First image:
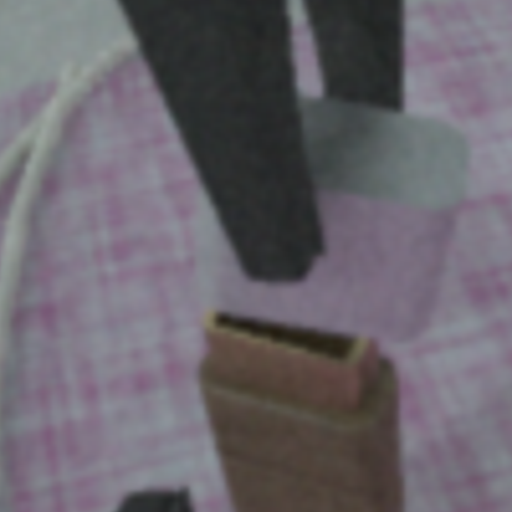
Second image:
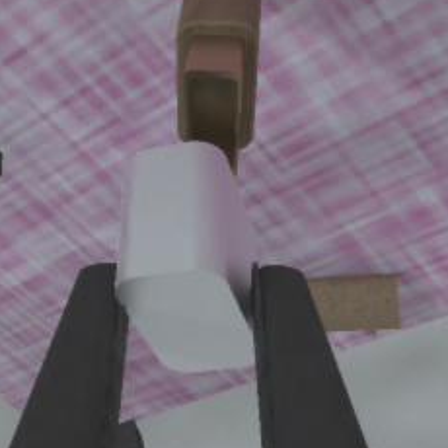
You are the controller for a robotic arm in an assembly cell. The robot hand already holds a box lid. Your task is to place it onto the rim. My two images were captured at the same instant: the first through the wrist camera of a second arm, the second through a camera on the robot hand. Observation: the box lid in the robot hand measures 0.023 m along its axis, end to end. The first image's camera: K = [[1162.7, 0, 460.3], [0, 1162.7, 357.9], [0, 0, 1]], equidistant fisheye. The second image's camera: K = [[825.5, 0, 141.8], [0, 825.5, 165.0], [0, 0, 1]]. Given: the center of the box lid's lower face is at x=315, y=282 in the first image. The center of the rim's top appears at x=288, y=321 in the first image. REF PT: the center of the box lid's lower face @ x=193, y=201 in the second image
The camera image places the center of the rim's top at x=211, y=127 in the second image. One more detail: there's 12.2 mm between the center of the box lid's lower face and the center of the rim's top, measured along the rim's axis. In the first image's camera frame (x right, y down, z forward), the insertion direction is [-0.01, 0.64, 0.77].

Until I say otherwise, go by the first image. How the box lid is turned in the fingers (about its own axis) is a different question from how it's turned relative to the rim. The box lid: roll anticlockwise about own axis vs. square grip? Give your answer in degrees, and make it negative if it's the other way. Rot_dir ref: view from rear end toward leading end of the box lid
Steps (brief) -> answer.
Across its leading end, its midline runs from x=199, y=261 to x=432, y=303
Square in the fingers, that would run from x=209, y=240 to x=425, y=325
So it's rolled about 15° anticlockwise
So: 15
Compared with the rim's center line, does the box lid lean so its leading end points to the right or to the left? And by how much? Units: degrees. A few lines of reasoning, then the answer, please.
Leading end at x=315, y=282
20 mm back along its center line: x=334, y=164
If it were straight, that would be at x=302, y=163
The difference has a component of 32.6 px to the right
At about 8.64 px/mm, that's 32.6 / 8.64 = 3.8 mm
Its rear end leans asin(3.8 / 20) = 11° that way, so its leading end points to the left
So: 11 degrees left
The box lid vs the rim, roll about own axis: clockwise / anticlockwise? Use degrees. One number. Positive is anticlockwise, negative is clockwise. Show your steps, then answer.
Across its leading end, its midline runs from x=199, y=261 to x=432, y=303
Matched to the rim, that would run from x=209, y=241 to x=426, y=324
So it's rolled about 15° anticlockwise
So: 15
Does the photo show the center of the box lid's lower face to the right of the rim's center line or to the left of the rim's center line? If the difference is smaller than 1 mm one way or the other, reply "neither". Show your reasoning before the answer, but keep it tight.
Leading end at x=315, y=282, rim at x=288, y=321
Gap along the axis ≈ 12.2 mm
Pushed straight on, it lands at x=322, y=343
Its miss has a component of 31.6 px to the right
Scale that way ≈ 7.29 px/mm
Offset = 31.6 / 7.29 = 4.3 mm
So: Right
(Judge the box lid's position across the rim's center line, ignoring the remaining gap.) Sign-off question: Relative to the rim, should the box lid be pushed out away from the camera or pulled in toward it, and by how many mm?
Out away from the camera, 4.9 mm
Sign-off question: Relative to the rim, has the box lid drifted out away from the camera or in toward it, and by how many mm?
In toward the camera, 4.9 mm
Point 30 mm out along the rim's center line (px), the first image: x=263, y=156
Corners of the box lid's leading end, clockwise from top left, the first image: x=212, y=219, x=436, y=259, x=427, y=350, x=185, y=307
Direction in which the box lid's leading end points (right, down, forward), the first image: [-0.20, 0.64, 0.75]
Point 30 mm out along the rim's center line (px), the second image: x=197, y=256
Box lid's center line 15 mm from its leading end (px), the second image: x=192, y=279
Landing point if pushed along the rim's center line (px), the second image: x=199, y=154
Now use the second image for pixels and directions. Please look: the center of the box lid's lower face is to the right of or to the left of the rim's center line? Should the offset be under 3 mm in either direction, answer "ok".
ok
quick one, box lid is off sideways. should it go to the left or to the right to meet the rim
to the right
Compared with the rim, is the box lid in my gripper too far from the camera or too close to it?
It's too far from the camera.
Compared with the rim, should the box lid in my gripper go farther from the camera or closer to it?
It should go closer to the camera.
